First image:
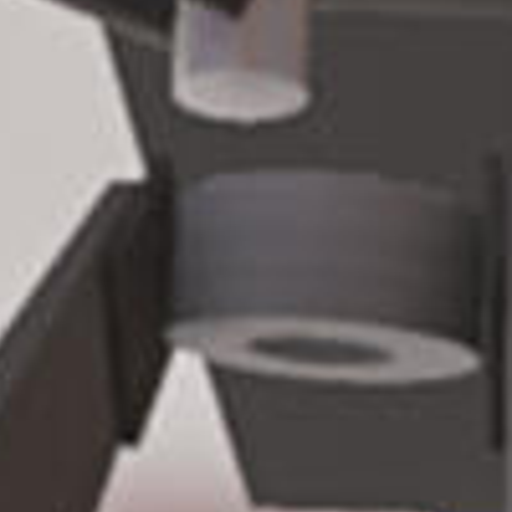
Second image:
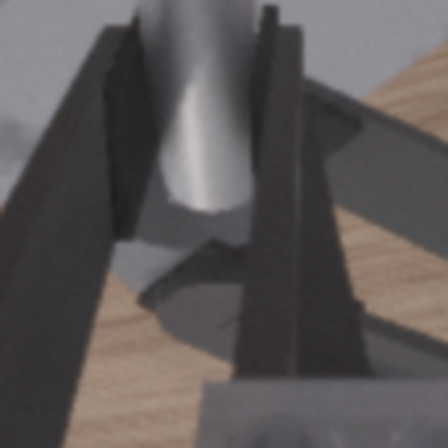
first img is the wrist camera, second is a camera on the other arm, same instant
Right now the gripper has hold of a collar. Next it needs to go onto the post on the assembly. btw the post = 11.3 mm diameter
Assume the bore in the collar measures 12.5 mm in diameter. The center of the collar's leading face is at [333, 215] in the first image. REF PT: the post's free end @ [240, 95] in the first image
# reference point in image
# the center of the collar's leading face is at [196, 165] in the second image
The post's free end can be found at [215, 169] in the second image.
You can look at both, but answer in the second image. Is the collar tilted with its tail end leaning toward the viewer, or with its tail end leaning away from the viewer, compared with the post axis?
toward
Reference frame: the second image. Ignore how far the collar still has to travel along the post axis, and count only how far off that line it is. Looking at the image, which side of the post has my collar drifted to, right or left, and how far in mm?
Left, 2.0 mm
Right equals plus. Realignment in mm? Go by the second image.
2.0 mm
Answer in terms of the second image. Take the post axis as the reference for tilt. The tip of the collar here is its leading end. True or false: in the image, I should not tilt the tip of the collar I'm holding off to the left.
False
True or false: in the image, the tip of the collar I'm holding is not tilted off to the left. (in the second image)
True
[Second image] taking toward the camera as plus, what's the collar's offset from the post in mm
-8.3 mm
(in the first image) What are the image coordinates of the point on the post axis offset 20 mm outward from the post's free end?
[229, 327]
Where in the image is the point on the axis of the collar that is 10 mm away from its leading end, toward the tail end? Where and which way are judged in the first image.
[323, 333]
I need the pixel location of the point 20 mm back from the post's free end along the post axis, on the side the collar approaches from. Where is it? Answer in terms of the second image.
[226, 268]
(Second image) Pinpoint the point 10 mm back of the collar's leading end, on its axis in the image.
[200, 217]
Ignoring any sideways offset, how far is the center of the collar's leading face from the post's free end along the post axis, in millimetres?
9.6 mm
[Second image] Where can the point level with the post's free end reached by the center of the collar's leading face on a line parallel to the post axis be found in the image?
[190, 113]
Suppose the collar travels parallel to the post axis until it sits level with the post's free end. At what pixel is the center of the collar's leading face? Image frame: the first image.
[336, 108]
